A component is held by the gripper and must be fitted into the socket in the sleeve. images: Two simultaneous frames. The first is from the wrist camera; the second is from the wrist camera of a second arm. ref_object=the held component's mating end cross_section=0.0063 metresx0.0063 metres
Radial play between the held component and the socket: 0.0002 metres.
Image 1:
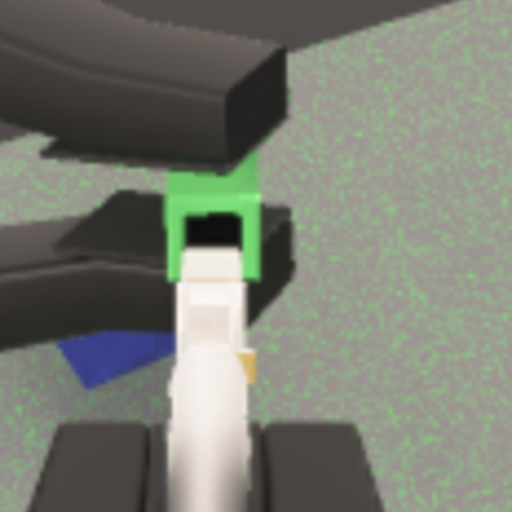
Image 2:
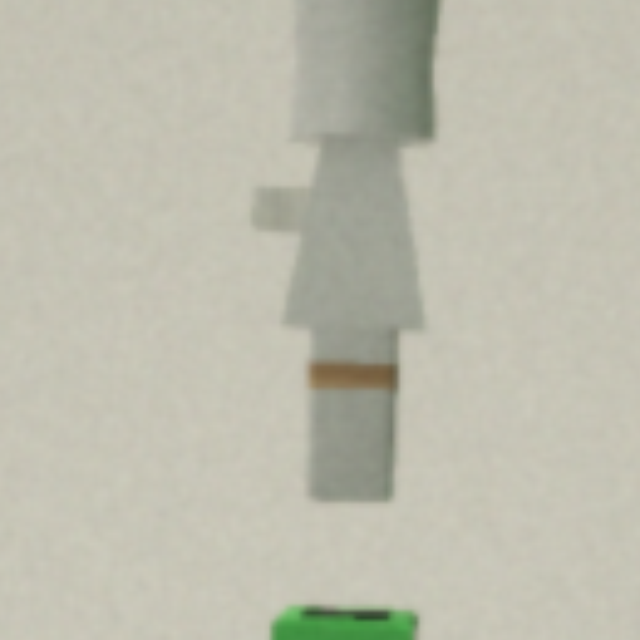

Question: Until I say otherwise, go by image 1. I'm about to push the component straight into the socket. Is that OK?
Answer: Yes. It's lined up and straight, so push it straight in.
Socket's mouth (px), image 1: [212, 240]
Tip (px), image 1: [212, 274]
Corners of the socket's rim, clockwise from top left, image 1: [182, 213], [242, 212], [242, 267], [183, 267]
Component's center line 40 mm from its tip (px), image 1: [207, 472]
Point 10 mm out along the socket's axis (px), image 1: [211, 280]
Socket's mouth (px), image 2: [346, 614]
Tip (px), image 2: [350, 499]
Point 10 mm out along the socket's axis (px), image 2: [350, 479]
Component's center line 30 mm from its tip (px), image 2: [363, 71]
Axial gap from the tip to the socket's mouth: 8.5 mm
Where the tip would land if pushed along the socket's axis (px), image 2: [346, 614]
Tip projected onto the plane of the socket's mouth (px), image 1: [212, 240]
